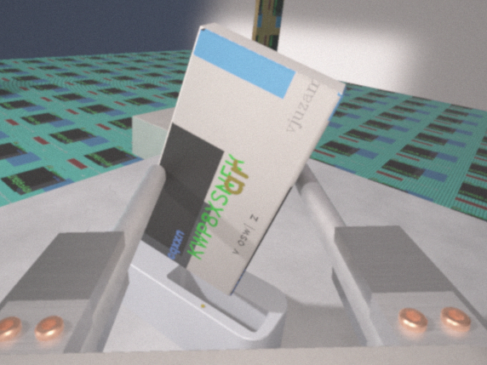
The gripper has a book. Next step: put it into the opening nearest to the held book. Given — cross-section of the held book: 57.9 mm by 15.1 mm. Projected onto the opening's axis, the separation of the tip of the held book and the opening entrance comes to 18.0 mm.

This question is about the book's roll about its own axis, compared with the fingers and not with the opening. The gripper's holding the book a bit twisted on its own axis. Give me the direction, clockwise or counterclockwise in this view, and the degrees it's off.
Clockwise, 24°
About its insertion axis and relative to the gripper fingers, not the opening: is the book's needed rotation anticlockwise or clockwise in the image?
anticlockwise
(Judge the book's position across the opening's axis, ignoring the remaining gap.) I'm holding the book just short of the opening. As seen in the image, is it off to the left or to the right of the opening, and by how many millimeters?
To the left, 16.0 mm
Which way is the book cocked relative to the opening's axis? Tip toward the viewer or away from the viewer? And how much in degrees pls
away, 11 deg
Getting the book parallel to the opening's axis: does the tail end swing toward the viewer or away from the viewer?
away
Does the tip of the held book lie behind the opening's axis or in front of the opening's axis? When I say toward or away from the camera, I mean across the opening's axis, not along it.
behind
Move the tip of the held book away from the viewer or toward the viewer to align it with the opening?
toward
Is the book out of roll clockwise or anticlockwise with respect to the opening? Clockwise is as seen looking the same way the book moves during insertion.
anticlockwise
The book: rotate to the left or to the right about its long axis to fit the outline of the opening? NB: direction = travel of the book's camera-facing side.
left
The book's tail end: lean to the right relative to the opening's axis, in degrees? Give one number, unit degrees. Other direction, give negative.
14
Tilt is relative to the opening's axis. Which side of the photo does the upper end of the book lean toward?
The right.
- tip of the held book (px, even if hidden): (188, 257)
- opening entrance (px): (215, 293)
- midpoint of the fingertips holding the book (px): (228, 172)
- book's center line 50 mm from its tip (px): (217, 188)
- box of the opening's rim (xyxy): [164, 261, 271, 334]
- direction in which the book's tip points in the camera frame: [-0.33, 0.81, 0.48]
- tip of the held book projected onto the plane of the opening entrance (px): (186, 284)
